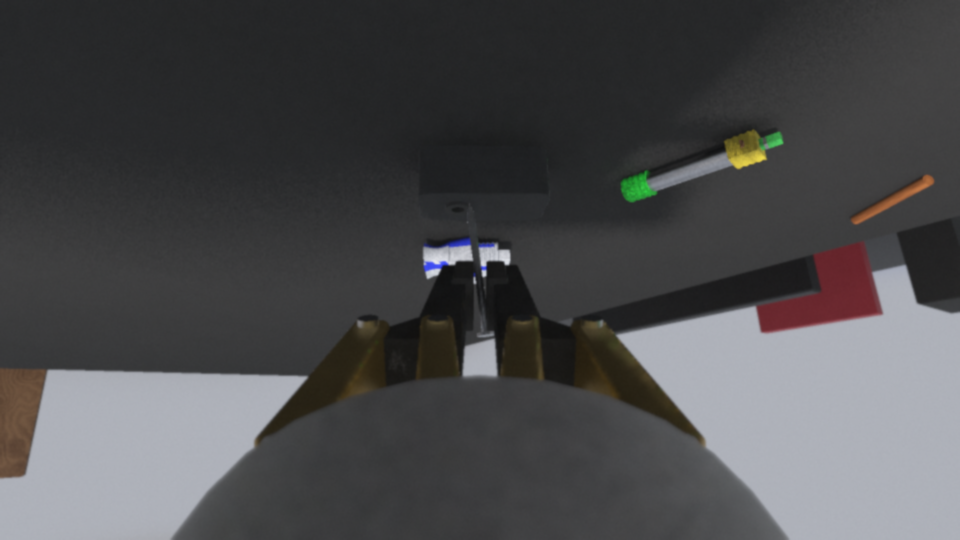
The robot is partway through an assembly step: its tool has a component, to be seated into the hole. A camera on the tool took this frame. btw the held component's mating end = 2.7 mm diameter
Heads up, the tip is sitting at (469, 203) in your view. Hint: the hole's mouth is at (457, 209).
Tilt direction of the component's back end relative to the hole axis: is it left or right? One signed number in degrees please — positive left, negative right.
-5.5
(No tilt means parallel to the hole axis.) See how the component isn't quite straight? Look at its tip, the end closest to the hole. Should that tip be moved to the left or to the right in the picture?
Right
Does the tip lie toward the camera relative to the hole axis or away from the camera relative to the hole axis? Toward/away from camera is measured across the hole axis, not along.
toward
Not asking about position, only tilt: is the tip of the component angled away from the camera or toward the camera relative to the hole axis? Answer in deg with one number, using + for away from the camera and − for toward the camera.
-3.1
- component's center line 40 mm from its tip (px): (484, 318)
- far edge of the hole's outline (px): (457, 212)
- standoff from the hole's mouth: 2.0 mm
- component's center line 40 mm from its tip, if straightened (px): (472, 318)
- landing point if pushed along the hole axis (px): (469, 198)
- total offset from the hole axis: 10.5 mm
